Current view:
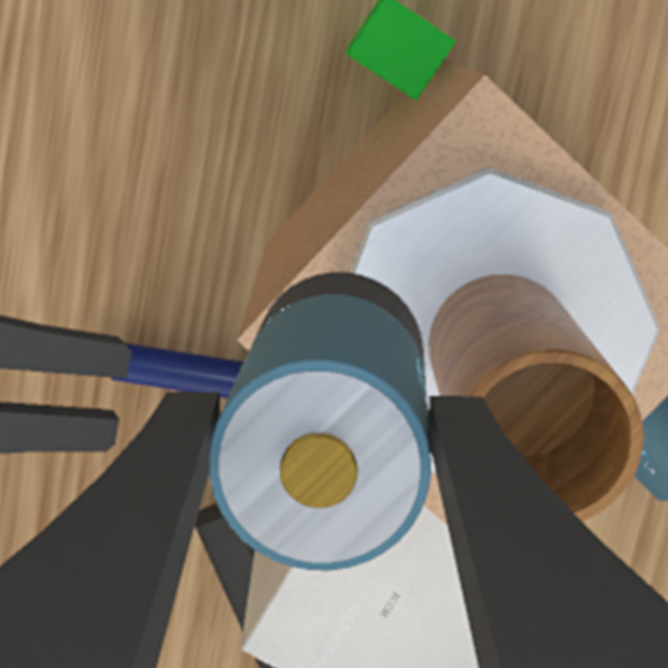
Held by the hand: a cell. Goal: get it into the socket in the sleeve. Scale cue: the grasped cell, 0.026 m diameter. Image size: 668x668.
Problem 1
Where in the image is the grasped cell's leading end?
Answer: [339, 353]

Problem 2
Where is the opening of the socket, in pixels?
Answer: [549, 440]

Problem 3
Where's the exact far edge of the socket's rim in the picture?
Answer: [570, 514]

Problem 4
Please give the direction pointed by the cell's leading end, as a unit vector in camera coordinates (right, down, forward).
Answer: [0.06, -0.20, 0.98]

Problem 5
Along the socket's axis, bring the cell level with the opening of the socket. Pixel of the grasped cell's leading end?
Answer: [339, 340]

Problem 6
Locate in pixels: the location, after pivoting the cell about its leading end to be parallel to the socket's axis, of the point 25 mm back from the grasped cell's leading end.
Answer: [340, 401]

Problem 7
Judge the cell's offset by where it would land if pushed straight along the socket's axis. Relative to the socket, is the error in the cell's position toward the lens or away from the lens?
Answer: Toward the lens

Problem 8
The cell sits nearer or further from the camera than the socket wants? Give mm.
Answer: Nearer, 26.1 mm.

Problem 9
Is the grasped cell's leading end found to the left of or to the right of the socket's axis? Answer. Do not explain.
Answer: left

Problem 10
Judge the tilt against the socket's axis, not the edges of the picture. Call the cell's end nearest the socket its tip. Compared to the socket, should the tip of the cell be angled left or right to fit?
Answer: Left.

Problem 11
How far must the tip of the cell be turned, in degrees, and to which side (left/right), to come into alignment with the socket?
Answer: 3 degrees, left
